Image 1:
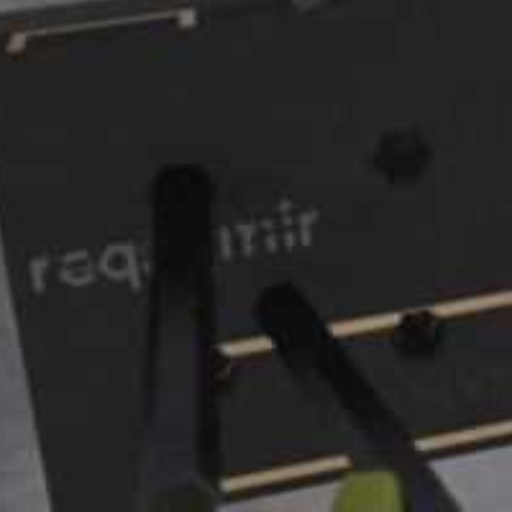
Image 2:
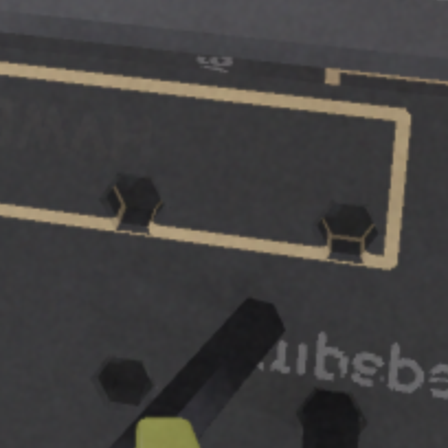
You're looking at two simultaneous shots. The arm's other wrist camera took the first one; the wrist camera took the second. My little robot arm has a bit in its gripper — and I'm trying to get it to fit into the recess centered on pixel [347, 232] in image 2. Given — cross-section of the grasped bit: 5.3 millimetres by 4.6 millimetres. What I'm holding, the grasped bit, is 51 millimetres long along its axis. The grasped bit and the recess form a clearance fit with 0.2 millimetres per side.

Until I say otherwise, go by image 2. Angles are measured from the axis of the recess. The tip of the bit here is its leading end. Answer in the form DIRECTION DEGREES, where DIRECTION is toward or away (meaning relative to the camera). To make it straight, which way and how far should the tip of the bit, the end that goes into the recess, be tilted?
toward 3

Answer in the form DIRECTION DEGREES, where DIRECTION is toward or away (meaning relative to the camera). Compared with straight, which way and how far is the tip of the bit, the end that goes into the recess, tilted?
away 3

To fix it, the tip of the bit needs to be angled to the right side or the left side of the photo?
It needs to be angled to the left side.

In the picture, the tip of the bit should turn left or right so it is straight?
left

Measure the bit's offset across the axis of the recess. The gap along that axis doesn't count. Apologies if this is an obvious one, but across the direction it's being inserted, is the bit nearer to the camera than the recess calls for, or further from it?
further

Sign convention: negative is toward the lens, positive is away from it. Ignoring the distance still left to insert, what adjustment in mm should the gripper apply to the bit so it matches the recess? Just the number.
-8.9

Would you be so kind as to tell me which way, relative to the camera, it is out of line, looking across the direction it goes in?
Away from the camera

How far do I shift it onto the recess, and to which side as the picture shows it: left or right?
7.4 mm to the right
